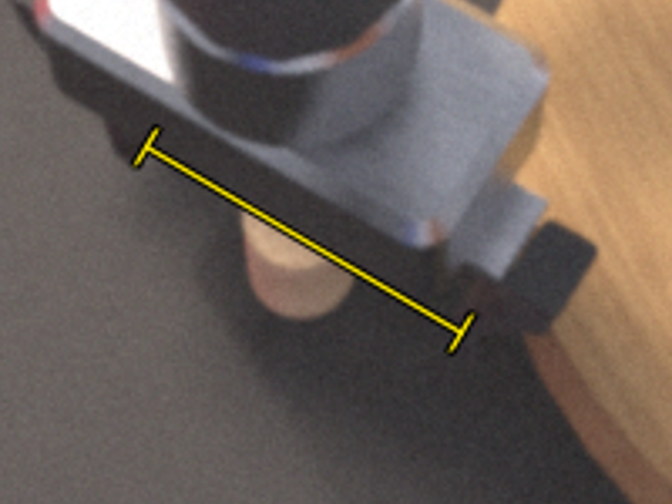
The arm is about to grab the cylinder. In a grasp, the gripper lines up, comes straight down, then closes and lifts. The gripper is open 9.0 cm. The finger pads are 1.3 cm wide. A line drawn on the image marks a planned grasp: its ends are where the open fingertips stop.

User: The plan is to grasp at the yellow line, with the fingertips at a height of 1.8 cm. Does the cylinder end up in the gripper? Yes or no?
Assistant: Yes
